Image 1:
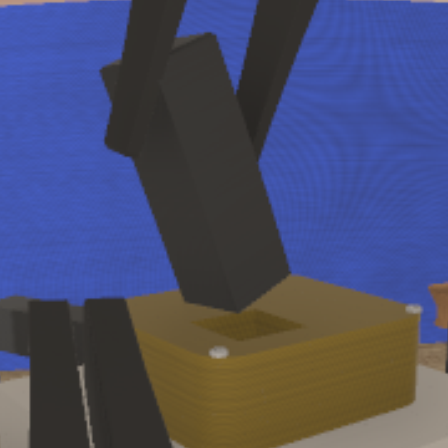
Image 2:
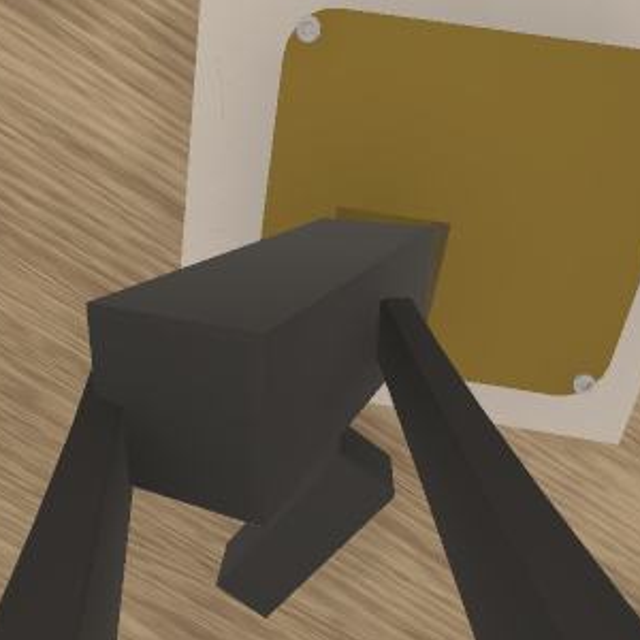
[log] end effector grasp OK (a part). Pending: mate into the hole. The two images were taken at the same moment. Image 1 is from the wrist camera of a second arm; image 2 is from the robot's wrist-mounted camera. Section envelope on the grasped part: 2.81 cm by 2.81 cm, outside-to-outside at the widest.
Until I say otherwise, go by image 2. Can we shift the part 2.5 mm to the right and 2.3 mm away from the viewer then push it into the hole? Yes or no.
No. Swing the part's back end 19 degrees to the right and 6 degrees away from the viewer, pivoting on its leading end. Roll it 7 degrees clockwise, as seen from its back end. Then make that move, and guide it straight in.
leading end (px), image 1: (238, 290)
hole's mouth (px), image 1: (247, 324)
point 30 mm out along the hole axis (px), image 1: (246, 242)
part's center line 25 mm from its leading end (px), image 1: (217, 227)
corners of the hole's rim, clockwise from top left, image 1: (188, 322), (255, 309), (308, 326), (238, 341)
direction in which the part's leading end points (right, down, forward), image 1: [0.35, 0.84, 0.42]
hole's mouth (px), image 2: (382, 269)
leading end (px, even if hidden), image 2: (374, 275)
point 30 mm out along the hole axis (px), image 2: (388, 304)
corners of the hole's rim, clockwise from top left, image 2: (337, 206), (451, 223), (426, 329), (319, 312)
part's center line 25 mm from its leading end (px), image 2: (339, 299)
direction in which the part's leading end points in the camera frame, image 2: [0.44, -0.30, 0.85]
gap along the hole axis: 12.7 mm
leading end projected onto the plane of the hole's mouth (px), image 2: (372, 263)
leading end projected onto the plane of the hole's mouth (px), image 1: (238, 324)
